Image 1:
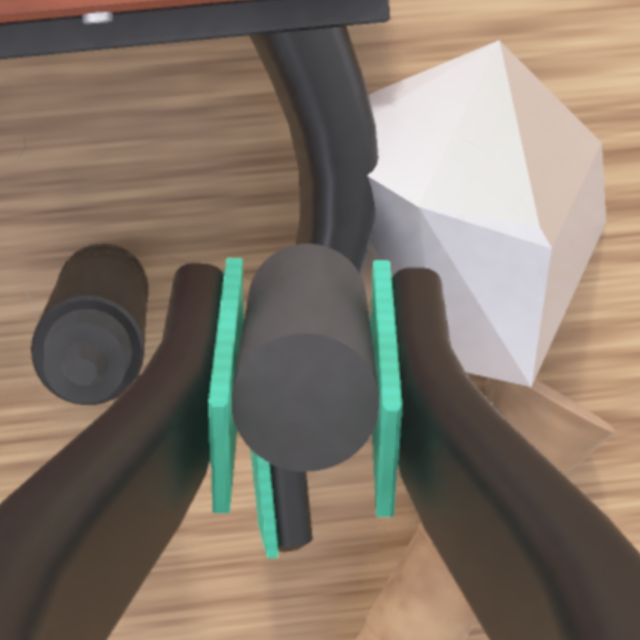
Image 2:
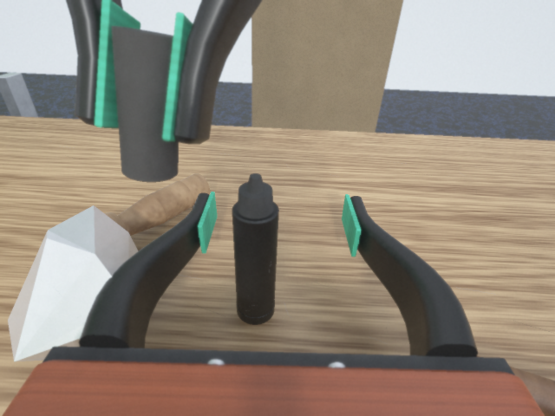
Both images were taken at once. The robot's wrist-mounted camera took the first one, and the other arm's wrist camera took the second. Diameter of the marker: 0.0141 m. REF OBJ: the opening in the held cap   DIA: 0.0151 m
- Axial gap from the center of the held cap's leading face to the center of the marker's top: 4.4 mm
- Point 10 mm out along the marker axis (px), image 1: [78, 388]
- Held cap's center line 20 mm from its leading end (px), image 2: [149, 110]
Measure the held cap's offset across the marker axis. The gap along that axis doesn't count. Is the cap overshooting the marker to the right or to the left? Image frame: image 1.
right
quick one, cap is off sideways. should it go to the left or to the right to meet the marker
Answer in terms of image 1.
to the left
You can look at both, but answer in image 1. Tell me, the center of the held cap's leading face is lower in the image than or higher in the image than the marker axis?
Higher
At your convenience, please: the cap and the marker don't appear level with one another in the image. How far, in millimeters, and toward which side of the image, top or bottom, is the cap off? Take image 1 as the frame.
Toward the top, 11.1 mm
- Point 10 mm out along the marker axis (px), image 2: [255, 150]
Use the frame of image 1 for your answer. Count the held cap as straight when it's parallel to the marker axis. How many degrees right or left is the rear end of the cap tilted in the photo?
6.6° left.
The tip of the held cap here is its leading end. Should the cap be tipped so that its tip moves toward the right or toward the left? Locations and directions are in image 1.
Its tip should move toward the left.
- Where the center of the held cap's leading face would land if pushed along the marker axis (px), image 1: [304, 295]
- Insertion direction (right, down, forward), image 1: [-0.10, -0.19, 0.98]
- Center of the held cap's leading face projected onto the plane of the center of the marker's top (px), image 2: [153, 182]
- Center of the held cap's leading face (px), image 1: [307, 300]
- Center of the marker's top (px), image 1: [82, 372]
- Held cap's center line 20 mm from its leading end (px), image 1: [306, 344]
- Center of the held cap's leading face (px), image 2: [150, 171]
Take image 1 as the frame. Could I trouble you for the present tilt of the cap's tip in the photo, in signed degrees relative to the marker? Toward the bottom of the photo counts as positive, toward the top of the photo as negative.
-6.7°
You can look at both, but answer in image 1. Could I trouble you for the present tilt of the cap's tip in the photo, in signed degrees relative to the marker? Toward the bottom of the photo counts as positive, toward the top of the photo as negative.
-6.7°
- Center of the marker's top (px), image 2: [255, 176]
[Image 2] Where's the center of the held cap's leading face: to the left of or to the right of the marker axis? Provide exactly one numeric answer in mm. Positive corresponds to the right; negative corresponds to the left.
-35.3
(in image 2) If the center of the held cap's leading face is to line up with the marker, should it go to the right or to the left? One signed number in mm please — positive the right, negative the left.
35.3
